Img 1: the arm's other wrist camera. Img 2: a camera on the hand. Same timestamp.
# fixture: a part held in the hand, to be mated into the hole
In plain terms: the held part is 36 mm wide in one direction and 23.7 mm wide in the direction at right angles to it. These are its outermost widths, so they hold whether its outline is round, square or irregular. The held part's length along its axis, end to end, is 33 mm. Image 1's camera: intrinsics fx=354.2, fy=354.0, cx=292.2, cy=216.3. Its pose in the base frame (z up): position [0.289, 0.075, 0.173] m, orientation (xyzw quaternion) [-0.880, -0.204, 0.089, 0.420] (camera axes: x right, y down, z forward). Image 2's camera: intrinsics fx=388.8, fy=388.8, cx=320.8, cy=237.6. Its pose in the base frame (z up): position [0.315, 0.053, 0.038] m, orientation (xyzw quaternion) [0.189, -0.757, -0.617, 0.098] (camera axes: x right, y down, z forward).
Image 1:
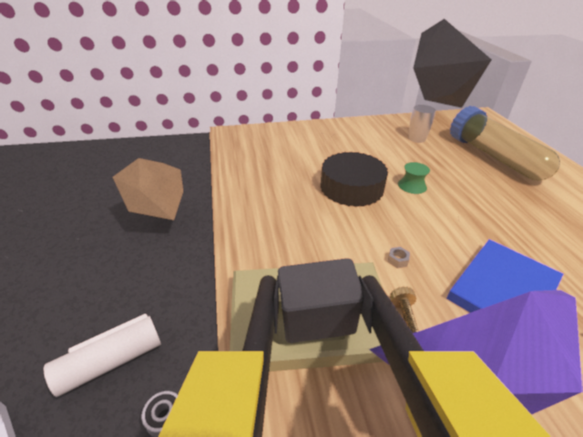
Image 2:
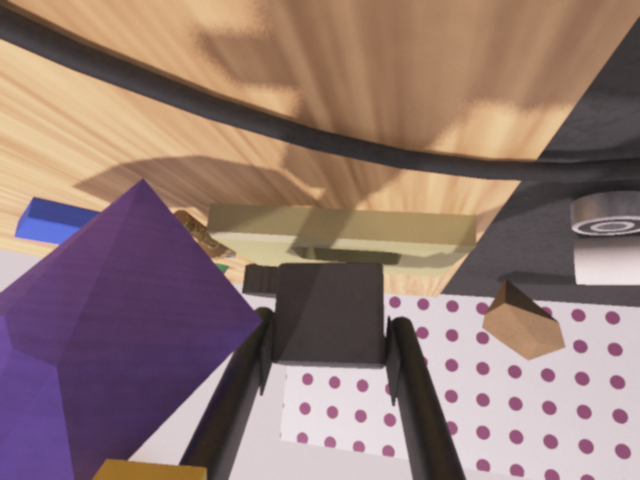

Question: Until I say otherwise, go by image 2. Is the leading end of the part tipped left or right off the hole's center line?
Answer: Left
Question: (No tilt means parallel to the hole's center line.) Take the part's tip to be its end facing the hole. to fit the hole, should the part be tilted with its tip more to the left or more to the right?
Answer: right
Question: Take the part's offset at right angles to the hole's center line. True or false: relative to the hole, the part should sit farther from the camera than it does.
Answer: True
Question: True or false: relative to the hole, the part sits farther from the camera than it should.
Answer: False
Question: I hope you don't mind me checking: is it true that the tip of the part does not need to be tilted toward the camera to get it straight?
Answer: No
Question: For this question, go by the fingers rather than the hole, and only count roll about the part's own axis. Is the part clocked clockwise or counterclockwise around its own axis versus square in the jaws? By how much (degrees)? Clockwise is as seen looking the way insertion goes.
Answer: Counterclockwise, 7.4°
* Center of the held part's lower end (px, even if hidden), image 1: [318, 317]
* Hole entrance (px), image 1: [308, 319]
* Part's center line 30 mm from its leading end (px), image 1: [319, 285]
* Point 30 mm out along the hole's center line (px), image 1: [310, 282]
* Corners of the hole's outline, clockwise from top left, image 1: [270, 301], [339, 296], [349, 339], [273, 345]
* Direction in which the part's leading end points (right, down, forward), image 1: [0.03, 0.69, 0.73]
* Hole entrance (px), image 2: [347, 256]
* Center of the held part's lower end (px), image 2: [333, 271]
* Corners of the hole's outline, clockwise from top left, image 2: [288, 246], [402, 252], [397, 265], [301, 259]
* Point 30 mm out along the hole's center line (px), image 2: [341, 339]
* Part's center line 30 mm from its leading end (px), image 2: [330, 357]
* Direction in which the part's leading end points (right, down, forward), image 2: [0.04, -0.94, 0.34]
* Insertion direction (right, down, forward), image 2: [0.09, -0.97, 0.22]
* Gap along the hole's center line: 6 mm
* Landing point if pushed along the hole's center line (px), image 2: [334, 253]
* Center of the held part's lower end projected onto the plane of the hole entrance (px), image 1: [317, 324]
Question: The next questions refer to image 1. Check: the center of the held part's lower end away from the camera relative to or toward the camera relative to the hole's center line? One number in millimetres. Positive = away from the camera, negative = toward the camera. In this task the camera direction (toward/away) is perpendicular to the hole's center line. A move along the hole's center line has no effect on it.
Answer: -3
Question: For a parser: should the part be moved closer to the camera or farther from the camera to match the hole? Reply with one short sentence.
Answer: It should be moved farther from the camera.
